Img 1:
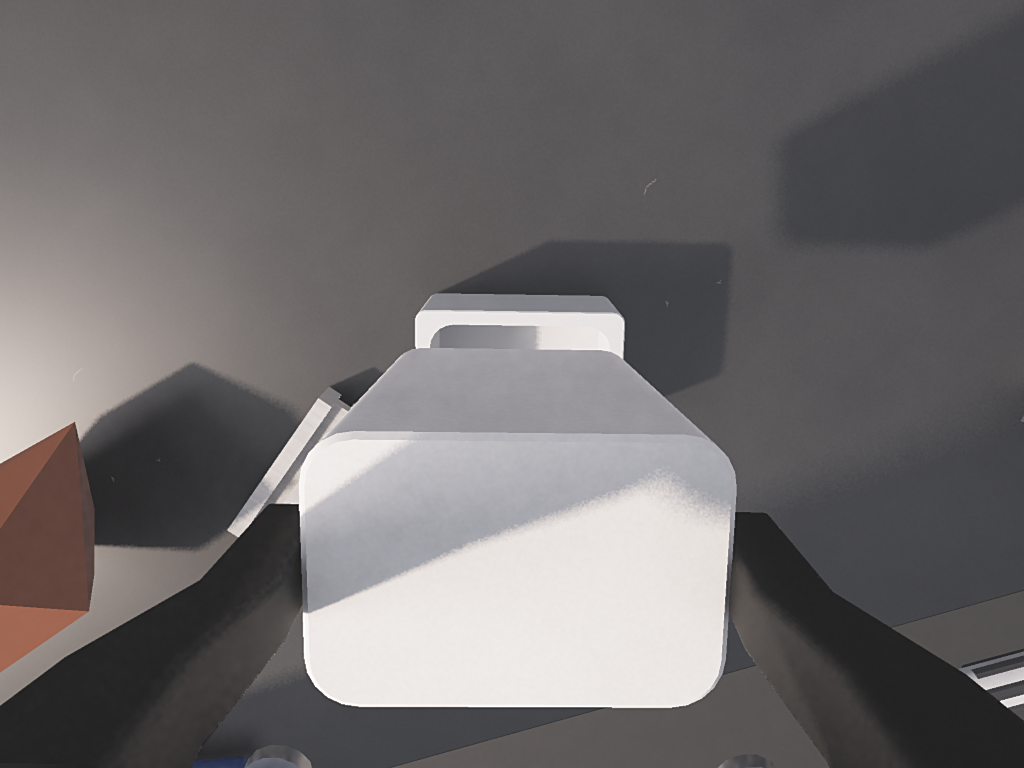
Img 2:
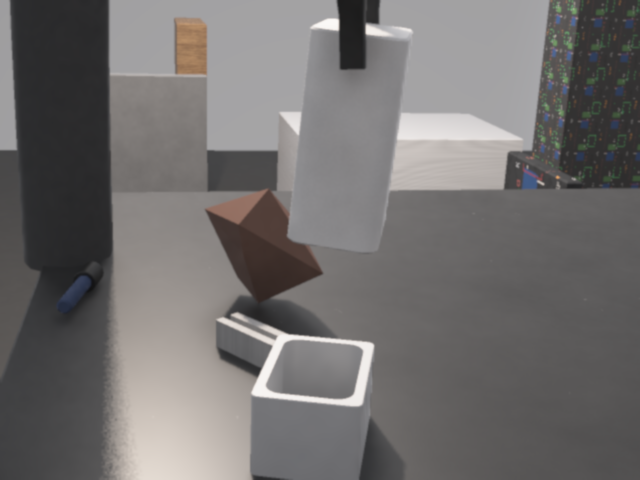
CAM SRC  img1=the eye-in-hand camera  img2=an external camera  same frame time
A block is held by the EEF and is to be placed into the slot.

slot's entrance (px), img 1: [519, 385]
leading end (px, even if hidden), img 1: [510, 427]
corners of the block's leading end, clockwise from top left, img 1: [395, 350], [627, 353], [621, 501], [396, 499]
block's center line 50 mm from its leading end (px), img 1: [513, 491]
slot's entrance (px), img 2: [316, 367]
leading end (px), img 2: [338, 229]
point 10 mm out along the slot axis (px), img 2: [317, 347]
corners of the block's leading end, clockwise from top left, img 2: [307, 206], [383, 217], [374, 255], [286, 241]
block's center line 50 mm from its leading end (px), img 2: [353, 116]
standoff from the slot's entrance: 66 mm
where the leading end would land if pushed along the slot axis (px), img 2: [331, 366]
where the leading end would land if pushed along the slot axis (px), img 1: [511, 365]
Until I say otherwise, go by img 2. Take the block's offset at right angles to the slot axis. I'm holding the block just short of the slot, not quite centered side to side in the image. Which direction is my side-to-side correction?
Leftward.
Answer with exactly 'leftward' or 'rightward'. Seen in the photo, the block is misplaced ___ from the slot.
rightward
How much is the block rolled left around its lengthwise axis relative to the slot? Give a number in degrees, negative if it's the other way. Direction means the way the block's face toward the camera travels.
0
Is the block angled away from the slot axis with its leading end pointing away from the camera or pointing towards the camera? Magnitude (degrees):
away, 1 deg
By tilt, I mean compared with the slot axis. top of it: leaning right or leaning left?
right
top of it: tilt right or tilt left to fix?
left
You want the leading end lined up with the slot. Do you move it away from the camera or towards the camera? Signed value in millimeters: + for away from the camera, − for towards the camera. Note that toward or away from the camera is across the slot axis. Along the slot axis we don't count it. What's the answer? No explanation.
-2
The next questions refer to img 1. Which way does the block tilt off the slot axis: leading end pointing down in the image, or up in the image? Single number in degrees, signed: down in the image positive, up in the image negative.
5
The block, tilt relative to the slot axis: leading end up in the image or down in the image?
down
